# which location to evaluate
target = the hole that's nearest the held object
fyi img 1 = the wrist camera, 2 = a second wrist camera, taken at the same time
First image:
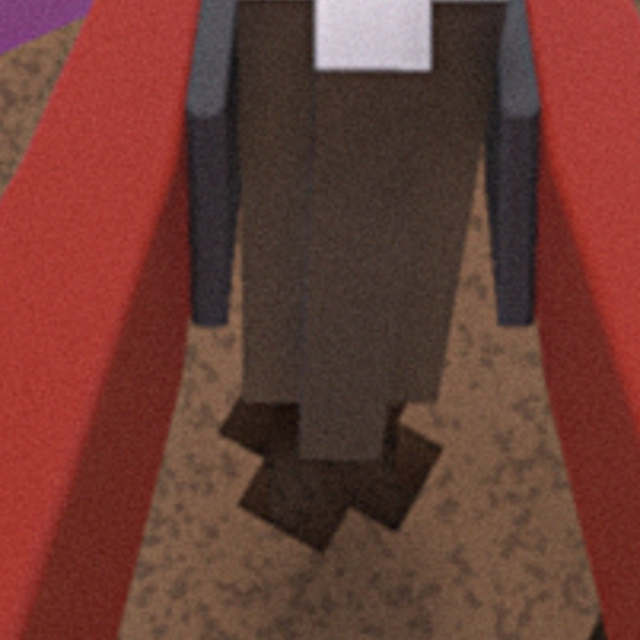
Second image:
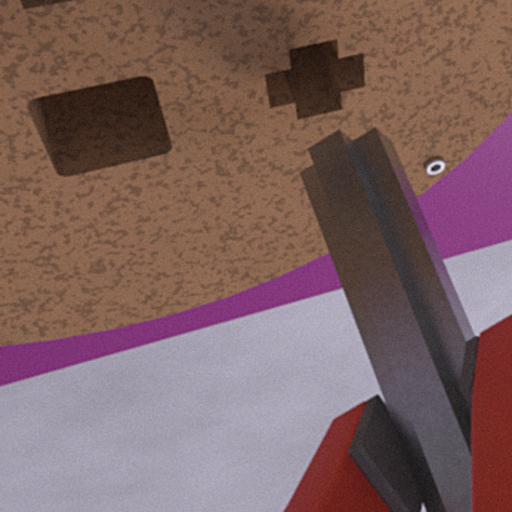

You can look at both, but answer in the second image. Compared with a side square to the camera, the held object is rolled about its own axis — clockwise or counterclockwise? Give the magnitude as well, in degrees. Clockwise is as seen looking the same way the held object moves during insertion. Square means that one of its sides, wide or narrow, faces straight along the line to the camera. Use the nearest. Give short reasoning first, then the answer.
Across its tip, its midline runs from (309, 179) to (384, 134)
Square to the camera, that would run from (303, 173) to (388, 141)
So it's rolled about 18° counterclockwise
So: Counterclockwise, 18 degrees
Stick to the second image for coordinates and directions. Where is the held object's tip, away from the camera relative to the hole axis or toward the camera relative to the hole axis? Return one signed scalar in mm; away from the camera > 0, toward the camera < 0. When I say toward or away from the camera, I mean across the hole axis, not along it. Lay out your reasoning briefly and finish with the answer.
The second image: tip at (346, 157), hole at (316, 80)
The first image: tip at (340, 364), hole at (330, 440)
Let g be the gap along the axis, d the offset away from the second image's camera, and s the offset to the right in the second image
s ≈ -0.3 mm
In the second image it looks 13.5 mm out along the axis: 0.73 g + 0.68 d = 13.5
In the first image it looks 5.8 mm out along the axis: 0.25 g + 0.91 d + 0.33 s = 5.8
Solving: g = 16.7 mm, d = 1.9 mm
So: 1.9
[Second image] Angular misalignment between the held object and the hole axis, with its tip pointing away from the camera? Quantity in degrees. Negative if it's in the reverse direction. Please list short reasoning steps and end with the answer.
Tip at (346, 157)
50 mm back along its center line: (450, 416)
If it were straight, that would be at (450, 406)
The difference has a component of 10.3 px away from the camera
At about 2.6 px/mm, that's 10.3 / 2.6 = 4.0 mm
Its back end leans asin(4.0 / 50) = 5° that way, so its tip points toward the camera
So: -5
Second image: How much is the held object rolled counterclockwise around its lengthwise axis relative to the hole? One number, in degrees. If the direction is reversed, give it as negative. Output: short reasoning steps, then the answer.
Across its tip, its midline runs from (309, 179) to (384, 134)
Matched to the hole, that would run from (302, 168) to (389, 146)
So it's rolled about 29° counterclockwise
So: 29
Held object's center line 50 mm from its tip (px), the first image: (362, 89)
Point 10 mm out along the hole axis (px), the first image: (329, 409)
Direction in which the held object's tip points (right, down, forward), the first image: [-0.04, 0.54, 0.84]
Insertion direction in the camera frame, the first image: [0.00, 0.47, 0.88]
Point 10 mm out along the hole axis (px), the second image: (333, 121)
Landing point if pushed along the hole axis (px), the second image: (317, 88)
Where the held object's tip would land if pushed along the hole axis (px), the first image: (341, 419)
